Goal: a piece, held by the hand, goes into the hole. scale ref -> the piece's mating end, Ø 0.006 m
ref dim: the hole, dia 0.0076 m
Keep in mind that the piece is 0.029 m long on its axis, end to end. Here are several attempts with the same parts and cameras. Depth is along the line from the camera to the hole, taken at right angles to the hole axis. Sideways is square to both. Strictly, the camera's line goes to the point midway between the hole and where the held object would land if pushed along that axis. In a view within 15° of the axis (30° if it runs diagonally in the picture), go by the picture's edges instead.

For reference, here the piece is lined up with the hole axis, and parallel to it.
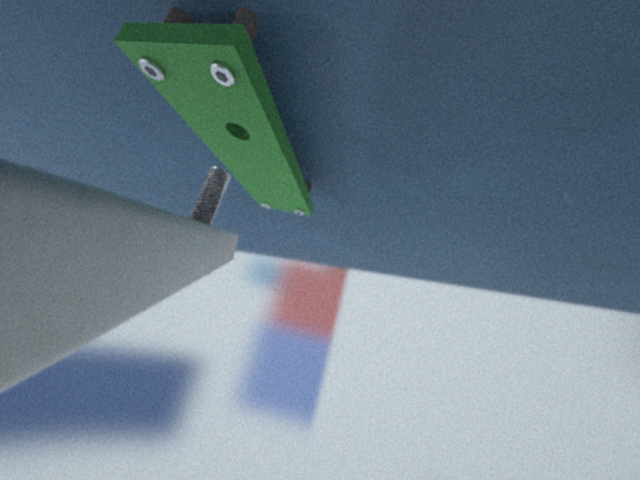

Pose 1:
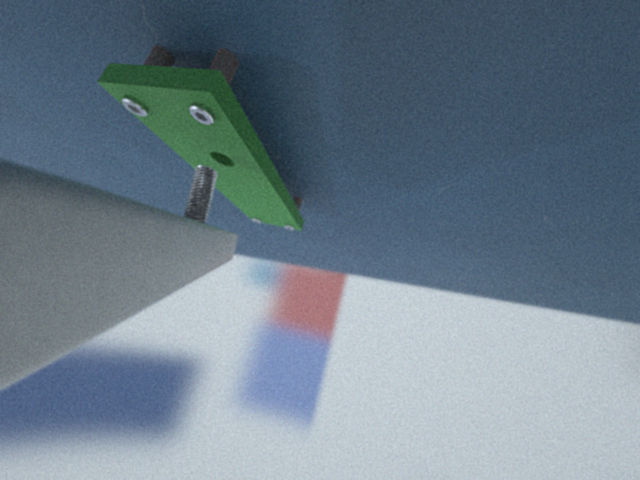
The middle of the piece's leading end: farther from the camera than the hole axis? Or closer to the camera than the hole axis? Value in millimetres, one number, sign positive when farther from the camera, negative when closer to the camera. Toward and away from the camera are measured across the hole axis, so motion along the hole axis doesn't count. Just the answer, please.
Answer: -2.3
